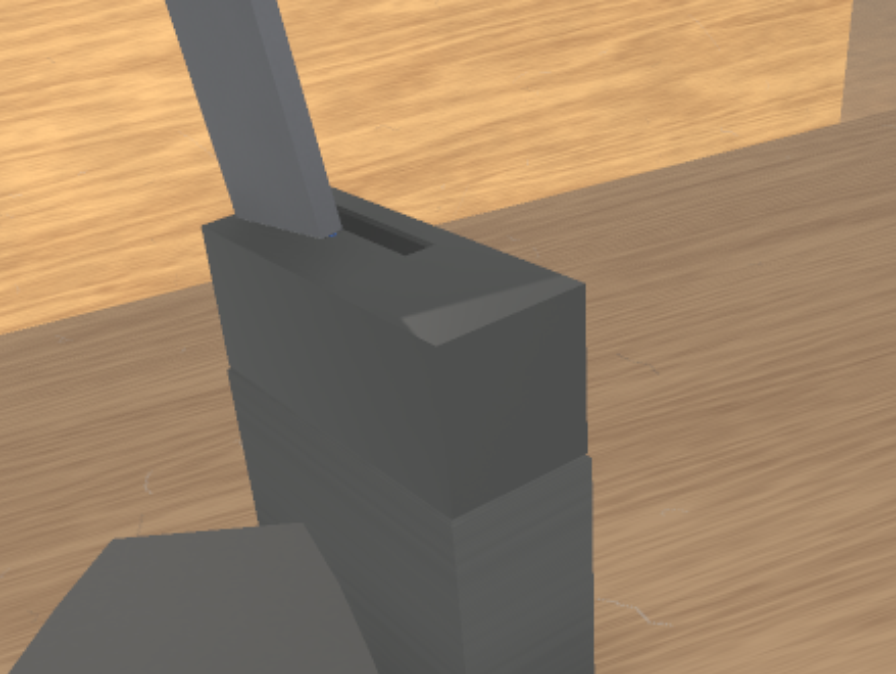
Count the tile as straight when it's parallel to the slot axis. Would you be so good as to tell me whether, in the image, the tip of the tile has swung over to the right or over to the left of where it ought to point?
It has swung 8° over to the right.
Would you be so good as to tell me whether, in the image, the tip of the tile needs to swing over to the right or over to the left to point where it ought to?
It needs to swing 8° over to the left.
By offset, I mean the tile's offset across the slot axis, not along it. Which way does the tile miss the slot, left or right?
left
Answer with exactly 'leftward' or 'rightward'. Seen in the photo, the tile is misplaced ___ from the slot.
leftward
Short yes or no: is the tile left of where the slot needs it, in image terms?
Yes
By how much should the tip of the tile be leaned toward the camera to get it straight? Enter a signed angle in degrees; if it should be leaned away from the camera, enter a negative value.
-5°
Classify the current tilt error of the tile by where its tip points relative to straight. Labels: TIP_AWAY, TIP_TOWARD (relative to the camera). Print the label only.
TIP_TOWARD
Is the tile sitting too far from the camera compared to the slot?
No
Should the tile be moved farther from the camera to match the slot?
Yes
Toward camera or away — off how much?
1.7 mm toward the camera.
